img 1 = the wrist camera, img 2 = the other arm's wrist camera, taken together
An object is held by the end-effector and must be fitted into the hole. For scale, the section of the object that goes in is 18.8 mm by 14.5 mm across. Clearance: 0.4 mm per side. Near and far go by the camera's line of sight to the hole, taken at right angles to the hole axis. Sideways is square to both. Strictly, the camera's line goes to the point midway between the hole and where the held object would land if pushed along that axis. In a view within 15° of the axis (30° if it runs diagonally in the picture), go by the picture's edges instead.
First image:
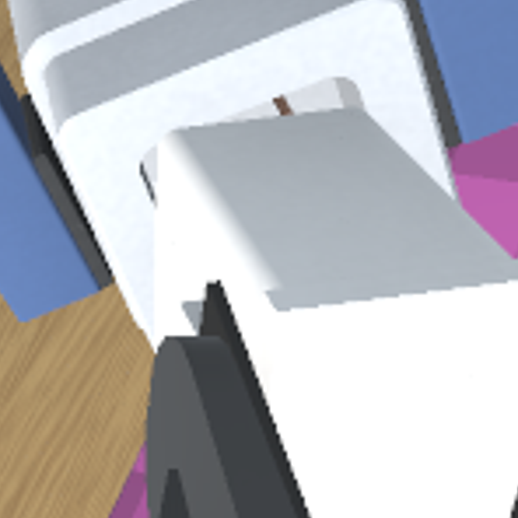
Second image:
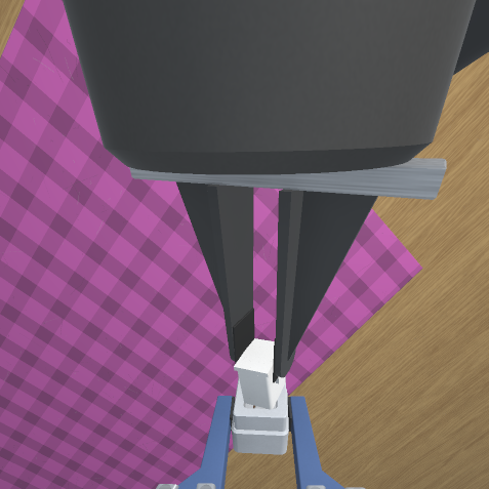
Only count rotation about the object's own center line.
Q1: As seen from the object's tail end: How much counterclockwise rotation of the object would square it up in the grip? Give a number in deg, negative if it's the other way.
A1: -4.3

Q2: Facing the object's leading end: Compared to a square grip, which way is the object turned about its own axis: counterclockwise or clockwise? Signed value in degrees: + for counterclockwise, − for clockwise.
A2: -4.3

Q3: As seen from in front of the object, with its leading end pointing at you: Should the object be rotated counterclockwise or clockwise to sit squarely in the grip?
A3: Counterclockwise

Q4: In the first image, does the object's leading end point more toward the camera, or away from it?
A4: Away

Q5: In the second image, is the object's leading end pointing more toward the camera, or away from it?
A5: Away
